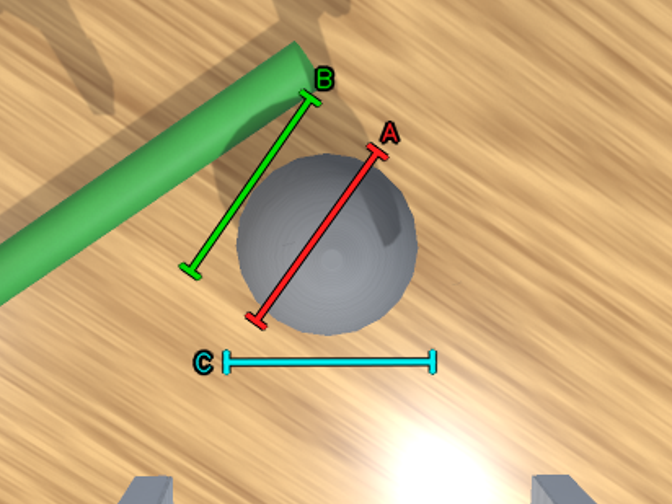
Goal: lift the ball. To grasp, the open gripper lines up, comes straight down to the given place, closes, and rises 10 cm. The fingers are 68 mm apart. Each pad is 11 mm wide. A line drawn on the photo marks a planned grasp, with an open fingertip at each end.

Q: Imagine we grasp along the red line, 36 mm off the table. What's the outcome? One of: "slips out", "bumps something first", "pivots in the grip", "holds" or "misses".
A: holds
